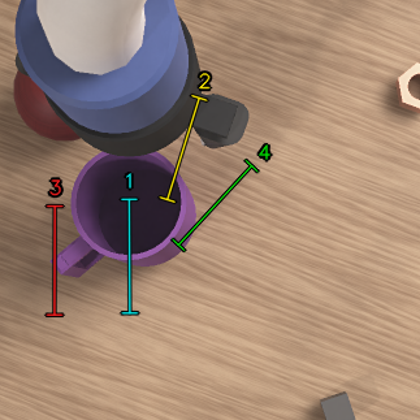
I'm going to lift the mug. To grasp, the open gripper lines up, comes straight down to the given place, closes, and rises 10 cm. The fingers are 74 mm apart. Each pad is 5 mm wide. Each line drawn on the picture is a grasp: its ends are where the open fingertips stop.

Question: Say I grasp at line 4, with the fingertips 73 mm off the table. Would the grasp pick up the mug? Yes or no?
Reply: No
